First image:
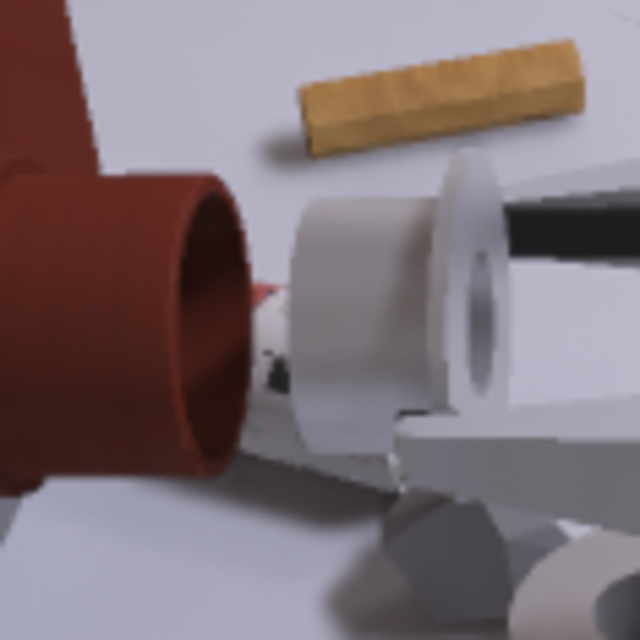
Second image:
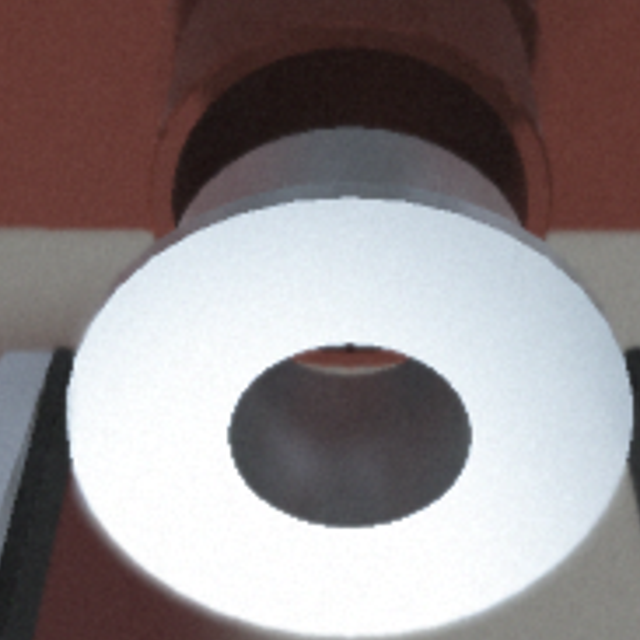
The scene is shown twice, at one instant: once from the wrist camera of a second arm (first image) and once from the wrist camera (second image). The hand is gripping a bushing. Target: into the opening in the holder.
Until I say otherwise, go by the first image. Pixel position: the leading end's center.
(318, 325)
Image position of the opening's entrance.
(215, 326)
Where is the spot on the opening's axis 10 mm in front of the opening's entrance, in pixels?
(302, 325)
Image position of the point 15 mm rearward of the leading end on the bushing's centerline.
(451, 325)
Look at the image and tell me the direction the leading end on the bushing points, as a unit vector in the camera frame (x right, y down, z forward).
[-0.99, 0.00, 0.15]
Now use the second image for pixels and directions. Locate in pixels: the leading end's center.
(349, 289)
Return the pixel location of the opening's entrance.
(350, 208)
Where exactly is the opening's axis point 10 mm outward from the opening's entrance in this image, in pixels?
(349, 275)
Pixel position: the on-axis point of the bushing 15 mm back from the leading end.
(349, 410)
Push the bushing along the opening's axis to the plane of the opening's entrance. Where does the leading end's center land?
(350, 209)
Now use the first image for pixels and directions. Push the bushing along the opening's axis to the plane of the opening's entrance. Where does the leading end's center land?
(215, 325)
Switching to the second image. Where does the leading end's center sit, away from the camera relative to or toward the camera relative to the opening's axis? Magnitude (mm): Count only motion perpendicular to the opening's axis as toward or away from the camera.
away, 0.1 mm
